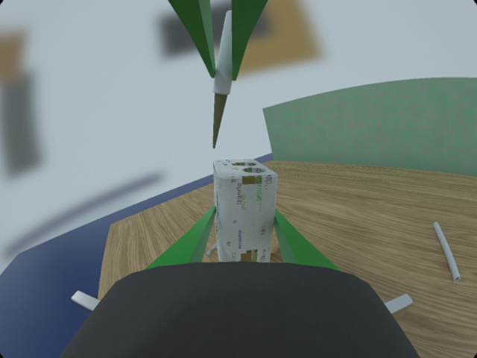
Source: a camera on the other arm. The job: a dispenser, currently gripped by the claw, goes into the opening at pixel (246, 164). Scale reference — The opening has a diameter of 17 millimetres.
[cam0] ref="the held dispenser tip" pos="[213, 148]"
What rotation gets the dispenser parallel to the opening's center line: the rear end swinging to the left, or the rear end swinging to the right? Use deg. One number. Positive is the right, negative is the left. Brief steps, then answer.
Tip at [213, 148]
50 mm back along its center line: [221, 92]
If it were straight, that would be at [213, 93]
The difference has a component of 8.4 px to the right
At about 1.16 px/mm, that's 8.4 / 1.16 = 7.2 mm
Its rear end leans asin(7.2 / 50) = 8° that way, so its tip points to the left
Answer: -8
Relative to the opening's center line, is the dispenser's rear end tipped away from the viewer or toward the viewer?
Toward
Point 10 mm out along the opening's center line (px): [246, 151]
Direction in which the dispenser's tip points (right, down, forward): [-0.16, 0.86, 0.49]
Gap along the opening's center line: 11.2 mm
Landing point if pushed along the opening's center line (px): [214, 160]
